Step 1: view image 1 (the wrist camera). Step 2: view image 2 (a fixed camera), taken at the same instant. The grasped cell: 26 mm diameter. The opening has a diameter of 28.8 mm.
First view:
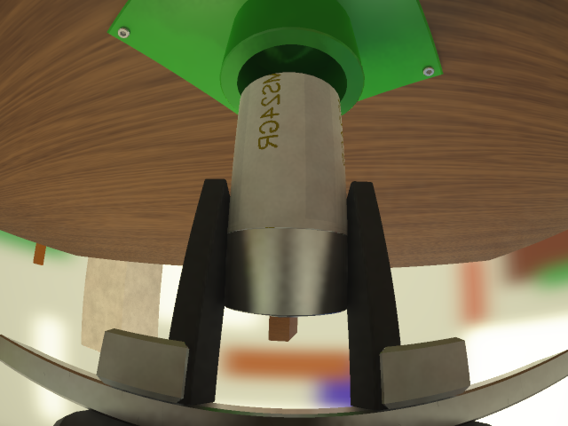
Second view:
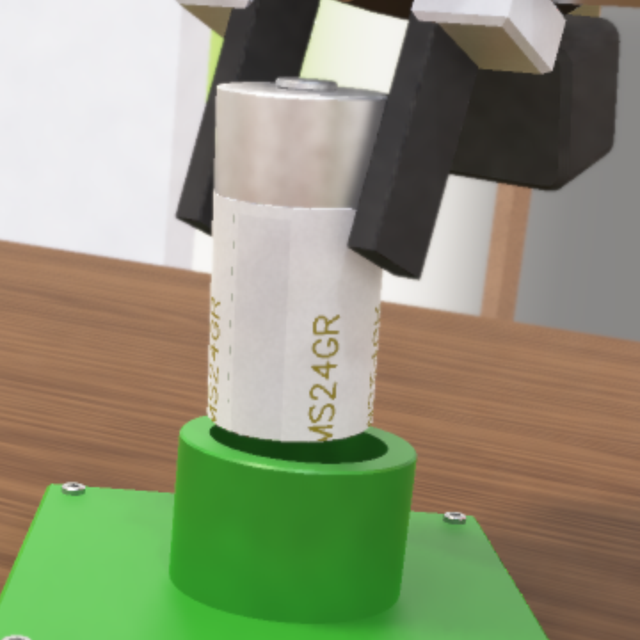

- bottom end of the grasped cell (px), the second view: (290, 417)
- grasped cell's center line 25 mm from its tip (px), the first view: (288, 195)
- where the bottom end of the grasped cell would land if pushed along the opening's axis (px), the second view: (287, 440)
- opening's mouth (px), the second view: (298, 439)
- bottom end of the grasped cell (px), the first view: (290, 104)
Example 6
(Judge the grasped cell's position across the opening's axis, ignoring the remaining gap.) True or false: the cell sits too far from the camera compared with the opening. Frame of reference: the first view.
True
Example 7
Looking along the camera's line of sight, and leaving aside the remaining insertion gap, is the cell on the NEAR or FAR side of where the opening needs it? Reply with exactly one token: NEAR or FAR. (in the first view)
FAR
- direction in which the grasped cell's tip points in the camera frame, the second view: [-0.06, 0.94, 0.34]
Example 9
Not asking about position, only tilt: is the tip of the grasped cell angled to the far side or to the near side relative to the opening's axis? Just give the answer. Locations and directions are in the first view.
near side
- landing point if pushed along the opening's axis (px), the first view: (290, 93)
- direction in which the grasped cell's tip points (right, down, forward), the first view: [0.03, -0.97, 0.24]
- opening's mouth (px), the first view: (292, 87)
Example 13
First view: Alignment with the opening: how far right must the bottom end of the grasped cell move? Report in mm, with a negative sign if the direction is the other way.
0
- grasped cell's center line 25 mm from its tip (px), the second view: (297, 260)
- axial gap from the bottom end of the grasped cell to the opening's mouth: 4 mm
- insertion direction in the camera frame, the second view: [-0.10, 0.96, 0.27]
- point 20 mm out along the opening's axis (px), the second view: (311, 315)
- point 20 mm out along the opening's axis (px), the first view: (291, 151)
